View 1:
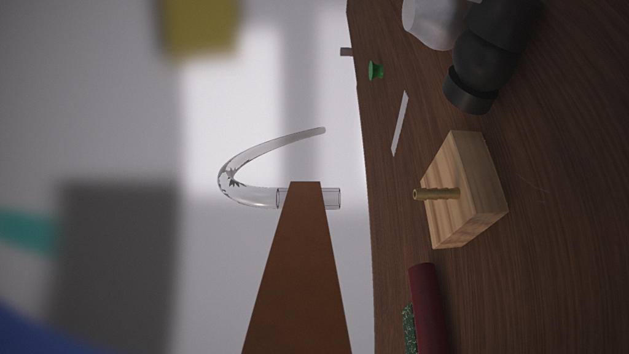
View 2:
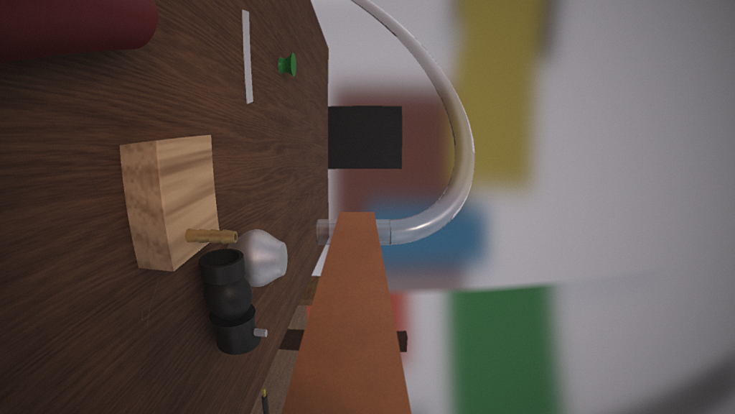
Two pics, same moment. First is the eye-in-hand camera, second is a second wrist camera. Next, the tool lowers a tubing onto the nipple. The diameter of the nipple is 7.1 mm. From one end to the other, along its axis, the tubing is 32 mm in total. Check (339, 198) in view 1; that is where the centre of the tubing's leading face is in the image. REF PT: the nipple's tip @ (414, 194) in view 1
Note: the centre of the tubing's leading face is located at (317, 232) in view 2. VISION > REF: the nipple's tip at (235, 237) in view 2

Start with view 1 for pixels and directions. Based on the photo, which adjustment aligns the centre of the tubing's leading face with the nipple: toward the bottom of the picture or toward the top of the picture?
Up
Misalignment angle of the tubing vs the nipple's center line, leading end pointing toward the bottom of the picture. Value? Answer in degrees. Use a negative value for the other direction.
0
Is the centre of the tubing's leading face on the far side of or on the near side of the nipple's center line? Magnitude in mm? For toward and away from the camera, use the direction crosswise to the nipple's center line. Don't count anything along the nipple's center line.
Far side, 2.7 mm
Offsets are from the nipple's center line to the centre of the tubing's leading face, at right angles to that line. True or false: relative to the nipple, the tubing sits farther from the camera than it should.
True
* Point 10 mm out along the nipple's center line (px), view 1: (397, 194)
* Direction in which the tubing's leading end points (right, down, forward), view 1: [1.00, 0.00, 0.00]
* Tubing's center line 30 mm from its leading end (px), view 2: (385, 232)
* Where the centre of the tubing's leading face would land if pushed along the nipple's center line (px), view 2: (234, 230)
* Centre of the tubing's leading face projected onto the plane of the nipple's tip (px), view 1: (413, 197)
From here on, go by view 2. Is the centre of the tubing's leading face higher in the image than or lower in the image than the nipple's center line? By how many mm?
Higher, 2.9 mm
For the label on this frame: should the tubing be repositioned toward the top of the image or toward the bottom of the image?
Bottom
